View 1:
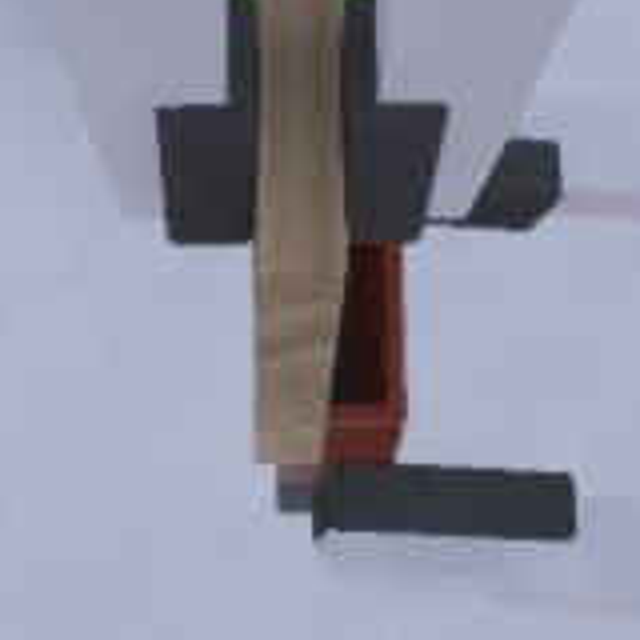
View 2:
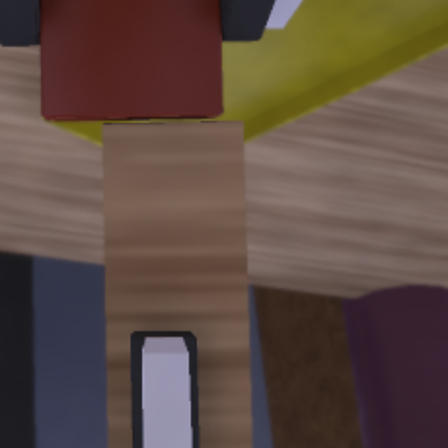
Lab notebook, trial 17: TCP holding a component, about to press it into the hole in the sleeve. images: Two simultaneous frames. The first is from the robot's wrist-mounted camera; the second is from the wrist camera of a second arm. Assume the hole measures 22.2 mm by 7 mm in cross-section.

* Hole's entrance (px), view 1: (342, 277)
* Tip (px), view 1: (286, 344)
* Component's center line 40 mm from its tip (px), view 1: (296, 165)
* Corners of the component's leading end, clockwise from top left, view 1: (252, 229), (317, 229), (320, 463), (253, 463)
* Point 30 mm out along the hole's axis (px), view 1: (359, 140)
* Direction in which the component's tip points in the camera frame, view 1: [0.05, 0.27, 0.96]
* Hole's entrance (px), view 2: (131, 118)
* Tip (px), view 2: (171, 122)
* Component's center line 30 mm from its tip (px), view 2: (176, 325)
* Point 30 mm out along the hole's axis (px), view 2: (135, 326)
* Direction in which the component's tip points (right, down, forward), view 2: [-0.02, -1.00, 0.07]
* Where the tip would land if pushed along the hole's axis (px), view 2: (171, 119)
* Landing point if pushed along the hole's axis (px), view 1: (285, 346)
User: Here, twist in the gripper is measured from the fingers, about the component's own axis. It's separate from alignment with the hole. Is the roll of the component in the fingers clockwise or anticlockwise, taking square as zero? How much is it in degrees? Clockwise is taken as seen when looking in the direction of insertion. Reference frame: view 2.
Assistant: 0°
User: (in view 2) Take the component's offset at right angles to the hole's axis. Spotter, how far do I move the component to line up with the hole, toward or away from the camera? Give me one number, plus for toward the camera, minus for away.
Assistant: +5.1 mm
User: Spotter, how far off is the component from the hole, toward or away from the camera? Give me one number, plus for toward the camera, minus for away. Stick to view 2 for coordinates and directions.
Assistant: -5.1 mm
